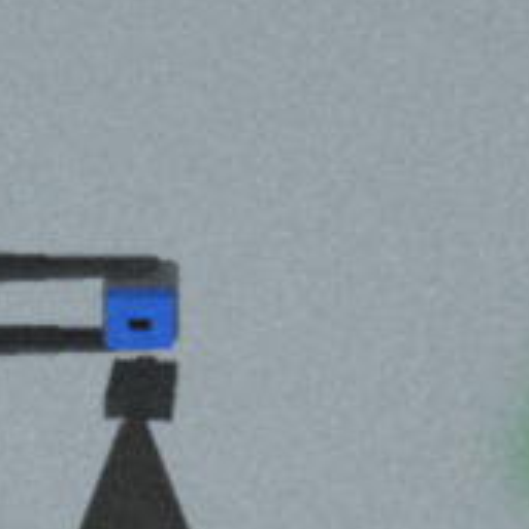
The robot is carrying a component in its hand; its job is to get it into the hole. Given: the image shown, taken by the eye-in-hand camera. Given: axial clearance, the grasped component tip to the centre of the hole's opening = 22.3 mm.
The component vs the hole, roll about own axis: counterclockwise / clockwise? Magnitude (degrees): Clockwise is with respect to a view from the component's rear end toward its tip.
Unclear from this view: probably between 29 degrees clockwise and 11 degrees counterclockwise. I'd look again from closer, or from another side.
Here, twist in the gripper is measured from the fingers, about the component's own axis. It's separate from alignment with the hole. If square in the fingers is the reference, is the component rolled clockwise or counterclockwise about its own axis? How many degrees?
Hard to tell from this view: somewhere between 14 degrees clockwise and 26 degrees counterclockwise. A closer look or another angle would help.
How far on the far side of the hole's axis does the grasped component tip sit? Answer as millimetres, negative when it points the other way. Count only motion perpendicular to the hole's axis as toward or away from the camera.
-1
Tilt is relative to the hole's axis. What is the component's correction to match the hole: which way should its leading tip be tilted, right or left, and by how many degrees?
Left, 3 degrees
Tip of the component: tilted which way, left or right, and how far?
3° to the right
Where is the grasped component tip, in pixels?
[147, 360]
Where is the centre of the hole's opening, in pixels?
[139, 324]
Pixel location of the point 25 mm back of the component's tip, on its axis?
[138, 406]
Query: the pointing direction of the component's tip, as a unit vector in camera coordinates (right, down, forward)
[0.09, -0.51, 0.86]
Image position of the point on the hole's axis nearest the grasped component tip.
[135, 363]
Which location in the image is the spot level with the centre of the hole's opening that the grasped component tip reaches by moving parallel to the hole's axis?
[150, 322]
